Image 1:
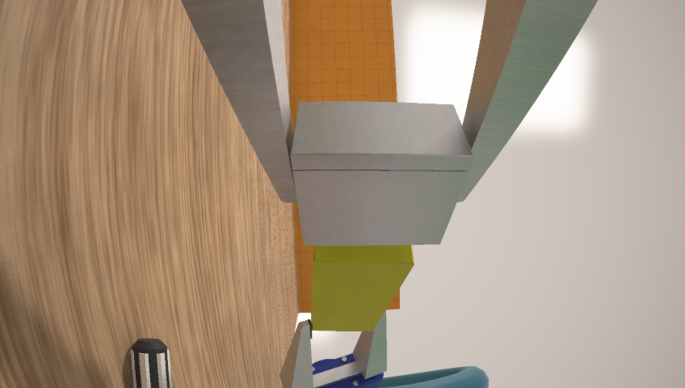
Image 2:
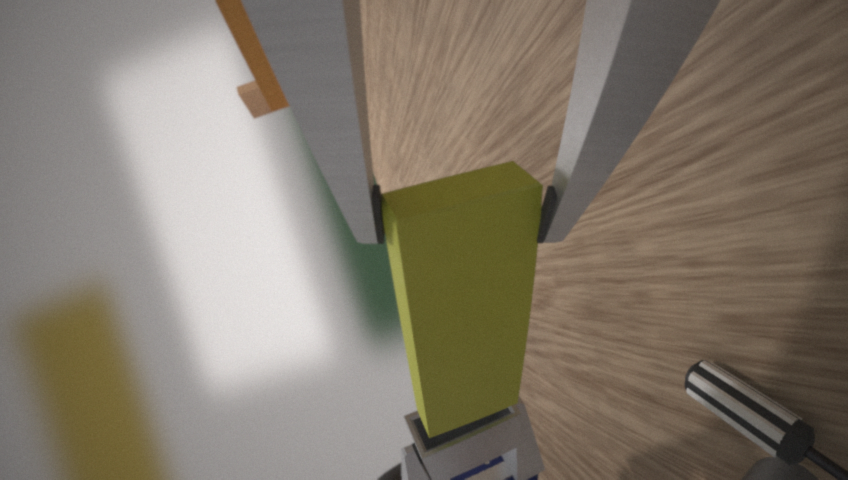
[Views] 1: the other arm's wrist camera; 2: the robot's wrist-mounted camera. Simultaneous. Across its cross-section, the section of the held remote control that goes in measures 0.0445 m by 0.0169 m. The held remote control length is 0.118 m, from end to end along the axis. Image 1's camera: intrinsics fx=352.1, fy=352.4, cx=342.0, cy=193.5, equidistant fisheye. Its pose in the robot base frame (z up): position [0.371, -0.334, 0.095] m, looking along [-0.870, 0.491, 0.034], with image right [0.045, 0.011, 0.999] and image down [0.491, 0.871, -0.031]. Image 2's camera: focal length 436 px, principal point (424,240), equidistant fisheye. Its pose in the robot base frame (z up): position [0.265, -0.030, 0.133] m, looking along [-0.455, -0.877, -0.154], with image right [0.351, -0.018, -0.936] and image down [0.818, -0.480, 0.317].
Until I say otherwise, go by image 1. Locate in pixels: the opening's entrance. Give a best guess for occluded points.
(371,218)

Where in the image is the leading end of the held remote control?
(364,245)

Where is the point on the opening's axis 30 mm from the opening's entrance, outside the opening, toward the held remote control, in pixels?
(367,255)

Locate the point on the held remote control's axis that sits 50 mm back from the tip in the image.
(351,287)

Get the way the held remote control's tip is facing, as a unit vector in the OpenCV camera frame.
[0.09, -0.60, -0.80]

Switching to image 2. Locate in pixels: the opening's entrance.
(461,415)

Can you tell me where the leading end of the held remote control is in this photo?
(467,407)

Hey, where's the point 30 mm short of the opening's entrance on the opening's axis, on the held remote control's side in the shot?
(456,388)

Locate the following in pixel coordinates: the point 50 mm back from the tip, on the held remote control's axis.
(466,341)

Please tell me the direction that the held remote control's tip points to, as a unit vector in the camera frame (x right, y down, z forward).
[0.08, 0.79, 0.60]

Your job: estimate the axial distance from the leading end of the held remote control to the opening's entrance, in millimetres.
14.9 mm

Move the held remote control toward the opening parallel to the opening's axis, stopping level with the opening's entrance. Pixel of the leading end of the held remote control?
(469,420)

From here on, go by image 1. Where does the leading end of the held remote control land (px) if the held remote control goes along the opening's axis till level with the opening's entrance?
(366,226)

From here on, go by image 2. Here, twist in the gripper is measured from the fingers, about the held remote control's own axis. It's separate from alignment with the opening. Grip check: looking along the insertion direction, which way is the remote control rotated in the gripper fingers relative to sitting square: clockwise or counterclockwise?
Counterclockwise

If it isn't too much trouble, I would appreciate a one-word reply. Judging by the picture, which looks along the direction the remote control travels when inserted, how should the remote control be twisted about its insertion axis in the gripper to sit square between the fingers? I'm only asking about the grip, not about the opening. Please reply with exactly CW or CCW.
CW

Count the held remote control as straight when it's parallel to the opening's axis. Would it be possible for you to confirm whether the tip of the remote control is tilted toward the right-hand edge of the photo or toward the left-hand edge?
It is tilted toward the left-hand edge.

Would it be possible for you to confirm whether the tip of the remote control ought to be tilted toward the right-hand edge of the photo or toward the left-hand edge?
It ought to be tilted toward the right-hand edge.

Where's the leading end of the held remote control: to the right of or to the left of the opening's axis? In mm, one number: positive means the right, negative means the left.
+3.4

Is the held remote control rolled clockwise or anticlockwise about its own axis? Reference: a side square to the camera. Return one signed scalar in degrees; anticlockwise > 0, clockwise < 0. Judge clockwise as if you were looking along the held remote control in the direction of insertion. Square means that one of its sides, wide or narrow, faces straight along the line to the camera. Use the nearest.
+23

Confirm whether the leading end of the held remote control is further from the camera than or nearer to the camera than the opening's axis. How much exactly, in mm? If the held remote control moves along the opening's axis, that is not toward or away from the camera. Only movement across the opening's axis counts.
nearer, 3.1 mm

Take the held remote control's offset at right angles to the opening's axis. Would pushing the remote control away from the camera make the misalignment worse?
No

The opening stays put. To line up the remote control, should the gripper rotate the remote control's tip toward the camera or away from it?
Rotate the tip 5° away from the camera.

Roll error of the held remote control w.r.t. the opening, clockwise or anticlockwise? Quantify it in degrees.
clockwise, 1 deg
